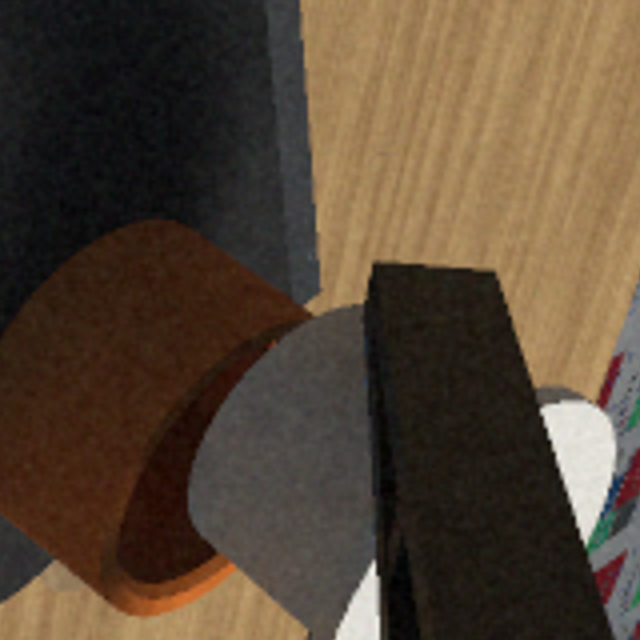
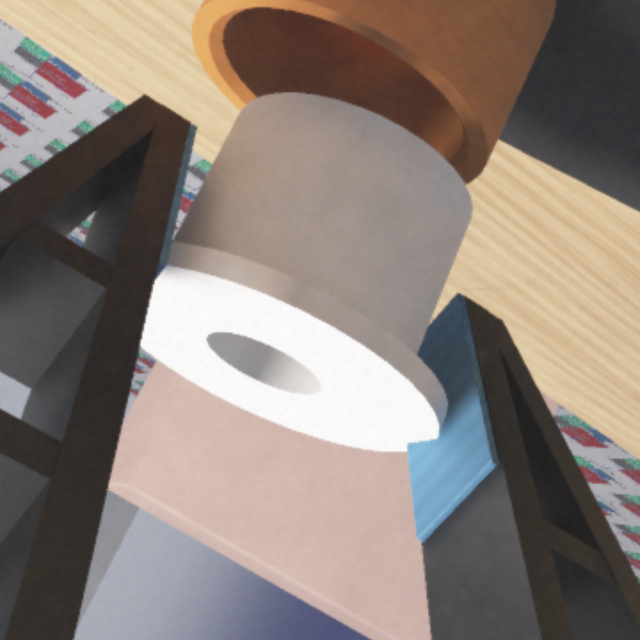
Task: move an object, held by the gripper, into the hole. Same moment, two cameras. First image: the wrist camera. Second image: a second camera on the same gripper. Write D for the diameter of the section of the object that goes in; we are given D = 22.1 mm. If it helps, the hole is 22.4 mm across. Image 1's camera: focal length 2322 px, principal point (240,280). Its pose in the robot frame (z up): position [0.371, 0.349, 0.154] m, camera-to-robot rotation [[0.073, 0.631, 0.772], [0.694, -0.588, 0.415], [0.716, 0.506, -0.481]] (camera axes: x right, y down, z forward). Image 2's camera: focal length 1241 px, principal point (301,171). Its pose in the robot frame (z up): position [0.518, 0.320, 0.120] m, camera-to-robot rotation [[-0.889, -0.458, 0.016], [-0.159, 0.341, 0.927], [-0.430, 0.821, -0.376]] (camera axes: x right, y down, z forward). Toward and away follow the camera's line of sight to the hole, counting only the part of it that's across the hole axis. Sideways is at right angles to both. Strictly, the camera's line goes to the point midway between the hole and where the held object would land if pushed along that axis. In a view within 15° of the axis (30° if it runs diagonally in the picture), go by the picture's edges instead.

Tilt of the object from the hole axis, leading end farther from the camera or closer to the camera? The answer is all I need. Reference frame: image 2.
Farther
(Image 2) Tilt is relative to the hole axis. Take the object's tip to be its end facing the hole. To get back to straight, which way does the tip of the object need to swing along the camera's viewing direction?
Toward the camera
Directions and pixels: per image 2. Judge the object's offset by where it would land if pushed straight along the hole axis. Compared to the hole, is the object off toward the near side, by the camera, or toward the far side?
Toward the far side, 4.6 mm.
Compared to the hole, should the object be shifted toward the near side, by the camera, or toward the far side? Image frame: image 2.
Toward the near side, 4.6 mm.
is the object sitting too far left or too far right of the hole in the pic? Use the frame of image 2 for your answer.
too far right
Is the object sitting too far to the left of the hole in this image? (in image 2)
No
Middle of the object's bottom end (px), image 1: (296,426)
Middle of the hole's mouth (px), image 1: (228,470)
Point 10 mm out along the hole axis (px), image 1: (322,542)
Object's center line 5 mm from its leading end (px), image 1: (341,463)
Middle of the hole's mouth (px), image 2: (335,99)
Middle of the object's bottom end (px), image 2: (351,172)
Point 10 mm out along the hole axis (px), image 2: (284,197)
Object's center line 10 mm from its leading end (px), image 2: (307,269)
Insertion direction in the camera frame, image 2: [0.43, -0.82, 0.38]
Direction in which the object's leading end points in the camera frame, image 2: [0.39, -0.81, 0.44]
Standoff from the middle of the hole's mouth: 3.3 mm
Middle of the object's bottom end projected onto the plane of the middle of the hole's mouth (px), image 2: (367,141)
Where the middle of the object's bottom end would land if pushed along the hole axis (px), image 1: (266,403)
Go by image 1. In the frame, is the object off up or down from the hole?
up
